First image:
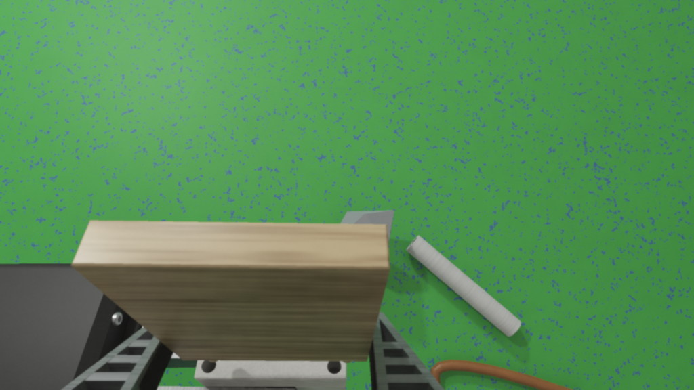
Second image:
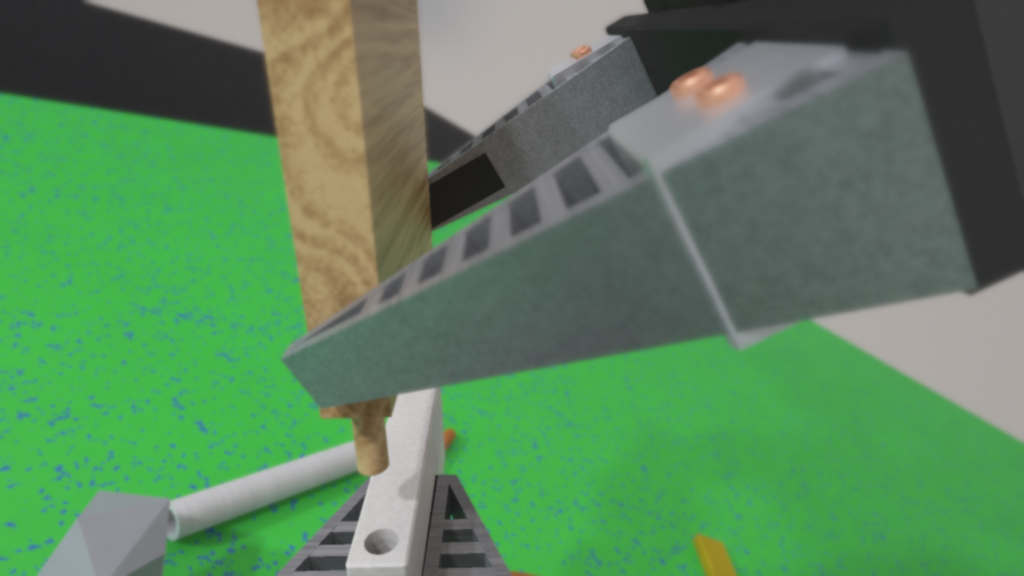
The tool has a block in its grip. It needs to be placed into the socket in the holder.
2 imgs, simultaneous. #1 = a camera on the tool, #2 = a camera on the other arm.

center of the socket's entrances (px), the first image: (271, 365)
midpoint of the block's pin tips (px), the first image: (281, 355)
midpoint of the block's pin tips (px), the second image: (396, 388)
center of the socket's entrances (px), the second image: (402, 448)
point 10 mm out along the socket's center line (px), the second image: (398, 403)
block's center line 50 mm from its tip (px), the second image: (371, 118)
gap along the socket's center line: 10.5 mm
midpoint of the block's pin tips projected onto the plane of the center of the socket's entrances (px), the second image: (401, 433)
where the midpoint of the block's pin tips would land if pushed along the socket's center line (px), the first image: (284, 363)

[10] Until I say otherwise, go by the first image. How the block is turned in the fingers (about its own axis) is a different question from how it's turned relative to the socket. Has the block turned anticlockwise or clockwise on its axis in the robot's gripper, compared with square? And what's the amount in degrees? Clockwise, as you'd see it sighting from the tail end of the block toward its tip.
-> 0°

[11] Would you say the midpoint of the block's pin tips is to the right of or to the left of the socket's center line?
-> right

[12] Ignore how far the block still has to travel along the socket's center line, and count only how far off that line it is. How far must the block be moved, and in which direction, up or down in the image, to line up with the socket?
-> 1.0 mm down

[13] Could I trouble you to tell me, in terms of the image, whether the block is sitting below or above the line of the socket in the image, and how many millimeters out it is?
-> Above, 1.0 mm
